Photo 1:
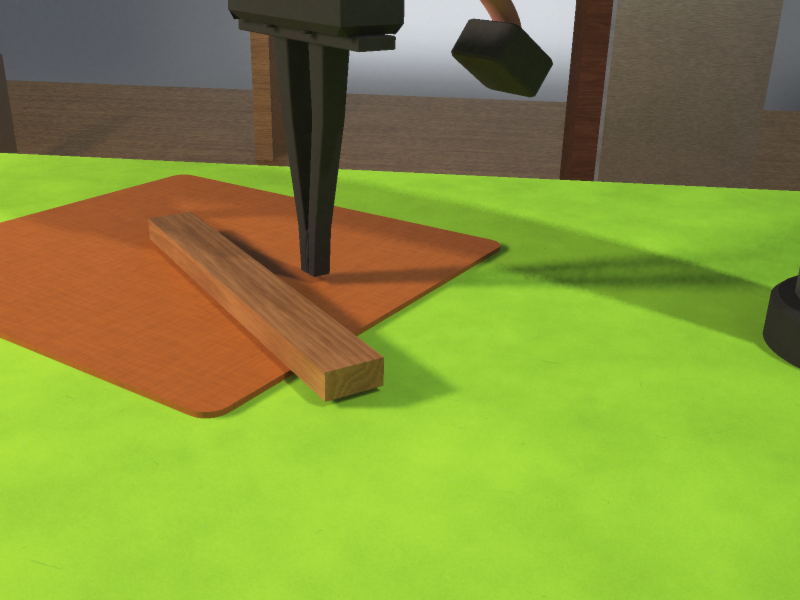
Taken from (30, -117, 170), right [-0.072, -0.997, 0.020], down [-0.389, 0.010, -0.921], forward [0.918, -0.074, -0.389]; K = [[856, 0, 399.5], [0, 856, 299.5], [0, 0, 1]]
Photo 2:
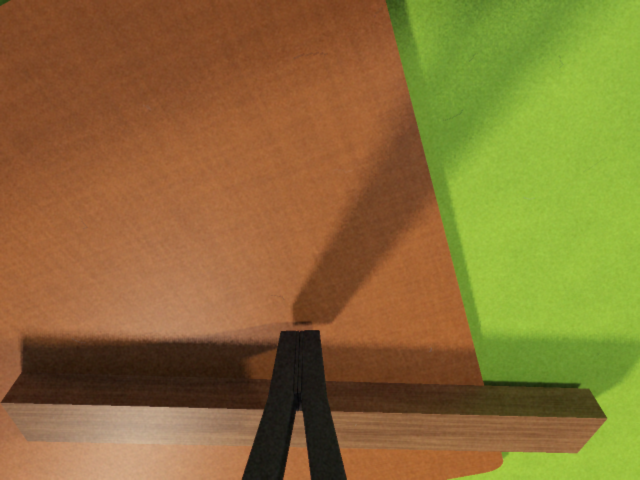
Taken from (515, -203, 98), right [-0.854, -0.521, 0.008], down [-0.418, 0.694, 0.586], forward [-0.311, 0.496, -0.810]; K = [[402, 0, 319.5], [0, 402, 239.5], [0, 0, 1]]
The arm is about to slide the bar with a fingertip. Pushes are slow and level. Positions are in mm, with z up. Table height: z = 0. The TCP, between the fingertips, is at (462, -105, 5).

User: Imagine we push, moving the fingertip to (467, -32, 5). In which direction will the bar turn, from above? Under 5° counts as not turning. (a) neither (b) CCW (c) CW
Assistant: b
